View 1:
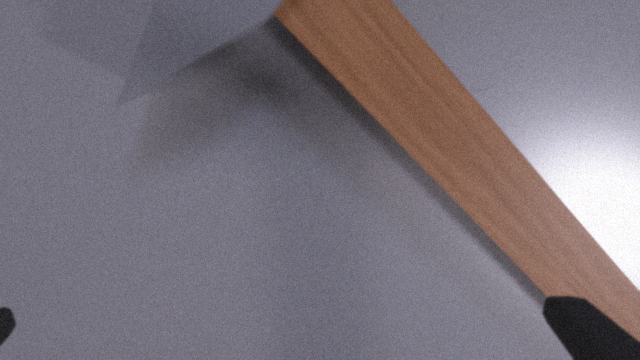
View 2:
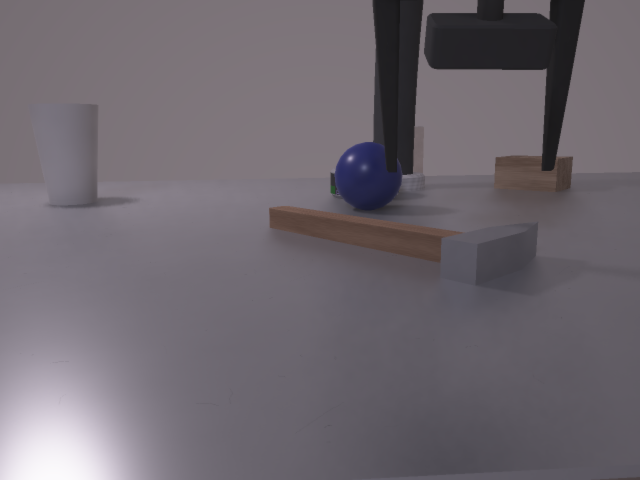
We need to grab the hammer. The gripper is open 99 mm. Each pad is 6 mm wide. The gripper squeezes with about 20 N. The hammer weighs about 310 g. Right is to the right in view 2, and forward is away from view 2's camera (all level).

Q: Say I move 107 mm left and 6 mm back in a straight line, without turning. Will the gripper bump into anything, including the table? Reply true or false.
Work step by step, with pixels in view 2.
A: Path of the gripper's tip: (468, 171) to (313, 174)
Height above the table: 52 mm to 52 mm
Nothing is in the way.
Answer: false
